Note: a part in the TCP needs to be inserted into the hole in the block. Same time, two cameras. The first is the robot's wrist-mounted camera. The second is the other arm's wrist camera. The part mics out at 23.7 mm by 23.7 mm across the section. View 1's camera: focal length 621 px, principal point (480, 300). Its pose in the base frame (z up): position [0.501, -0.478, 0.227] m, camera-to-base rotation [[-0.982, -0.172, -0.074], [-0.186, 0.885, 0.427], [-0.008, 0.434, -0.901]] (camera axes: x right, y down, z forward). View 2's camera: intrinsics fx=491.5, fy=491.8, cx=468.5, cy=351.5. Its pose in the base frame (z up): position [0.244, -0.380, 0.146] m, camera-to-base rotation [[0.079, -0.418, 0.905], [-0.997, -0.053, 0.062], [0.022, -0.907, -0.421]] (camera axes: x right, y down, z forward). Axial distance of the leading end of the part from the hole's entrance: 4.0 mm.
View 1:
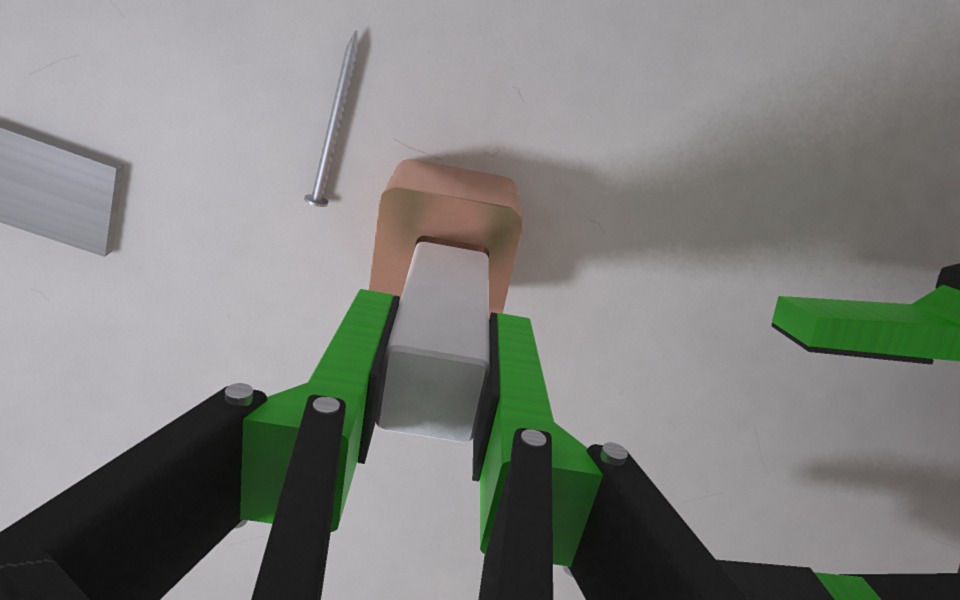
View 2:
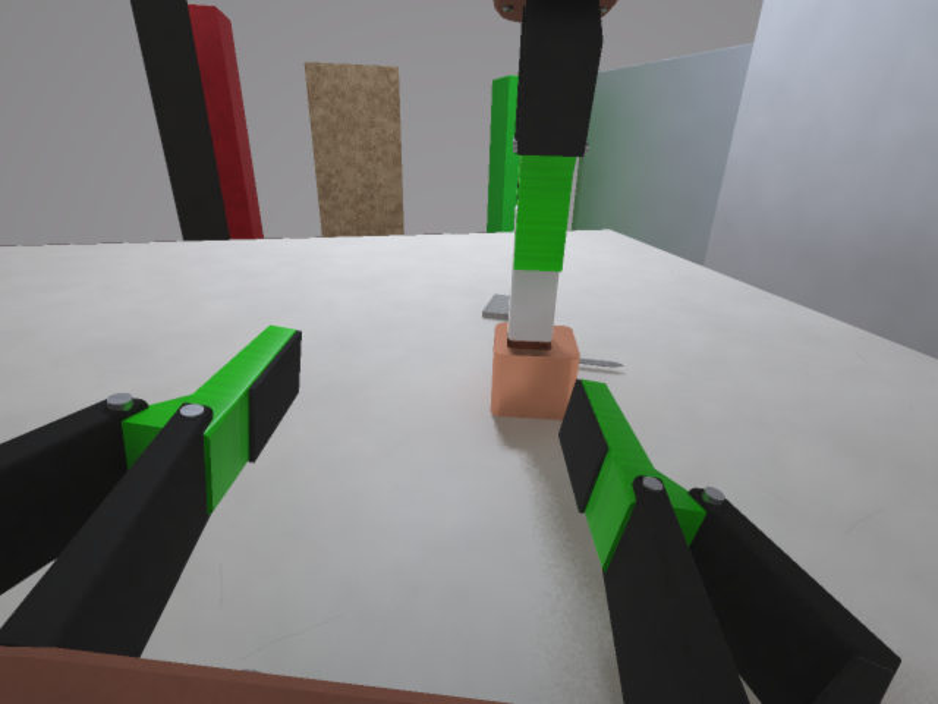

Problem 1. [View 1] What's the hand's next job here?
It's lined up and straight, so slide it straight in.
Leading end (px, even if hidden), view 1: (447, 279)
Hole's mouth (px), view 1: (448, 274)
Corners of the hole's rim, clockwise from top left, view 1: (417, 234), (490, 247), (477, 312), (406, 300)
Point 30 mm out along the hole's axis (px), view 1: (442, 315)
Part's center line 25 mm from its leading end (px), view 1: (442, 313)
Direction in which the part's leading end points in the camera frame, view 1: [0.01, -0.43, 0.90]
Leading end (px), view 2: (529, 333)
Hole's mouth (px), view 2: (528, 340)
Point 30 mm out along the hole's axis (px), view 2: (532, 288)
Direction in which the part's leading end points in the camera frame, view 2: [-0.03, 0.91, 0.42]
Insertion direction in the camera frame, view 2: [-0.02, 0.91, 0.42]
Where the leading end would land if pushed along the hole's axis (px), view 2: (528, 340)
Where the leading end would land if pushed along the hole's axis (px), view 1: (448, 274)
